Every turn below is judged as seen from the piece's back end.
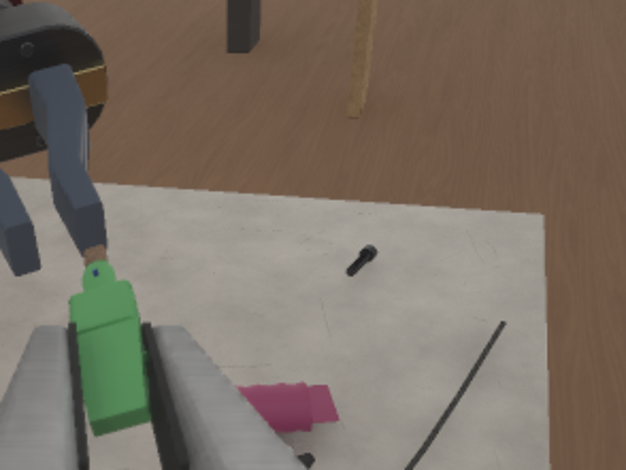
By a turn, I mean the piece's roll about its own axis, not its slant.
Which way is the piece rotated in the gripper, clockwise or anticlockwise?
Anticlockwise
